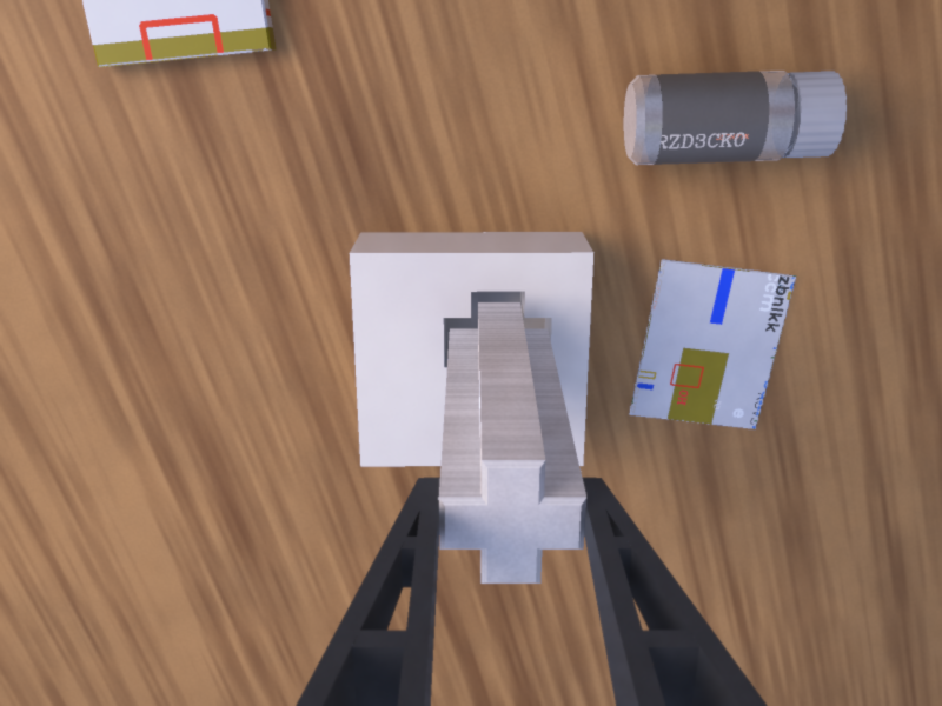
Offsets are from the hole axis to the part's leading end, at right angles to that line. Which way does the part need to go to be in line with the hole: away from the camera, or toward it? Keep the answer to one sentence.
It needs to go away from the camera.
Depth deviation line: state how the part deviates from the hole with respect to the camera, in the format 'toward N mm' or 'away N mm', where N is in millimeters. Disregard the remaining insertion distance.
toward 1.4 mm
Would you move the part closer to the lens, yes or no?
No
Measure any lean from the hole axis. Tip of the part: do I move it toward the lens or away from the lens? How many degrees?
Away from the lens, 2°
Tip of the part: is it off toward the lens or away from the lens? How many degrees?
Toward the lens, 2°
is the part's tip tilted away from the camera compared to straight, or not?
no
